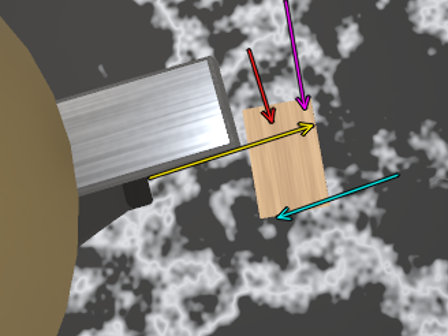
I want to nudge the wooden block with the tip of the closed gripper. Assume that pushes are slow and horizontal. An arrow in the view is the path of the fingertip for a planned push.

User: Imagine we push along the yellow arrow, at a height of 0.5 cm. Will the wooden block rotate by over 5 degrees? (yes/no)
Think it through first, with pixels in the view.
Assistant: The push goes from (149, 178) to (311, 125).
In the view, it goes mostly right.
The center of mass is at (287, 158).
The push's line passes above the center of mass.
Pushing right, above the center of mass, turns it clockwise.
Answer: yes
